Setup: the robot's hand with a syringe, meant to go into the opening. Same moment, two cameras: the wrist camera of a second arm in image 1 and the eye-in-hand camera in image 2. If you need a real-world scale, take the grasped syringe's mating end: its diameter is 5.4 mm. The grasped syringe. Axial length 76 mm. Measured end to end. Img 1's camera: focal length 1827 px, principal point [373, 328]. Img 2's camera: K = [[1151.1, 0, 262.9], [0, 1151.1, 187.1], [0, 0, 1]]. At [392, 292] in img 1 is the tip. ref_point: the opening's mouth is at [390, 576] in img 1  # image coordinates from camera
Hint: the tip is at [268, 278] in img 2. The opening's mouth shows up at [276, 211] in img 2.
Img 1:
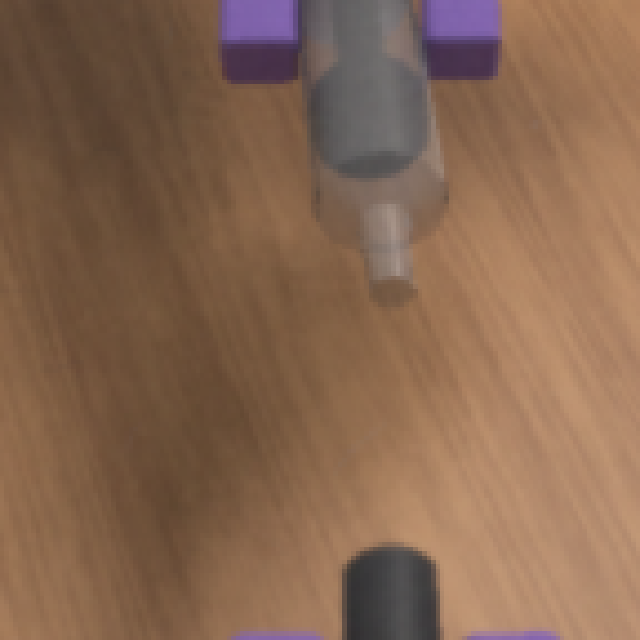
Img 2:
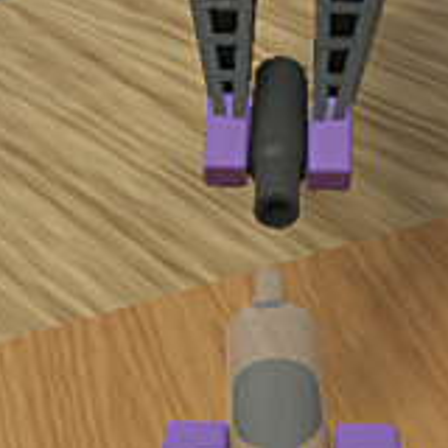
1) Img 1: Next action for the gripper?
Swing the syringe's tail end 3.7° right and 2.7° to the far side, pivoting on its tip. Move the syringe 1 mm left and 9 mm to the far side. Then guide it straight in.
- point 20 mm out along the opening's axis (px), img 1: [385, 416]
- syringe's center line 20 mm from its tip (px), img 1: [375, 160]
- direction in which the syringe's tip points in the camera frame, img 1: [0.08, 0.70, -0.71]
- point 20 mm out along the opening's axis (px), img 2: [274, 287]
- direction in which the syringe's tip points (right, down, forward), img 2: [-0.04, -0.59, 0.81]
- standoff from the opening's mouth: 28 mm
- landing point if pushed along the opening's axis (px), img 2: [271, 171]
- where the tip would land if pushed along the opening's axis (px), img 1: [401, 505]
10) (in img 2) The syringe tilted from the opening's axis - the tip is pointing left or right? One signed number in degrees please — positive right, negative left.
-3.7
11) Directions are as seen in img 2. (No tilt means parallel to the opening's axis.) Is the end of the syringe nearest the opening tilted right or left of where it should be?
left
